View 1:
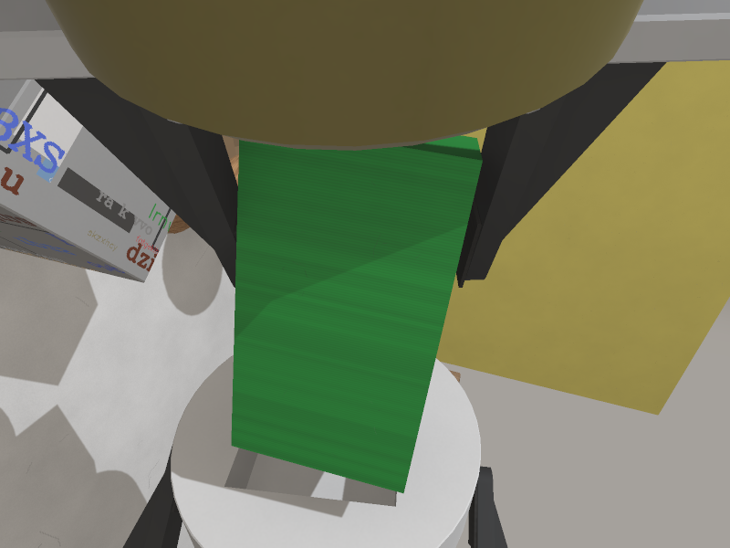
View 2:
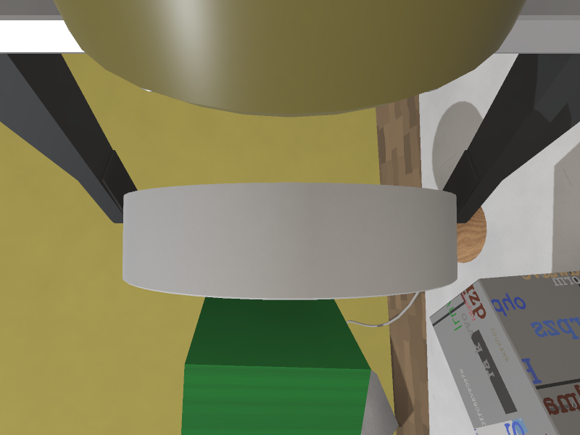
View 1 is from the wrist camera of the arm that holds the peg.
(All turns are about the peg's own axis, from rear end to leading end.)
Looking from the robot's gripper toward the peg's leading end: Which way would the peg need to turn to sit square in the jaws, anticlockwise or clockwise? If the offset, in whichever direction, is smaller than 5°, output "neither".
anticlockwise
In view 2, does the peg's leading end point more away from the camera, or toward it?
toward
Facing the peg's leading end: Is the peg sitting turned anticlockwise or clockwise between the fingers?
anticlockwise
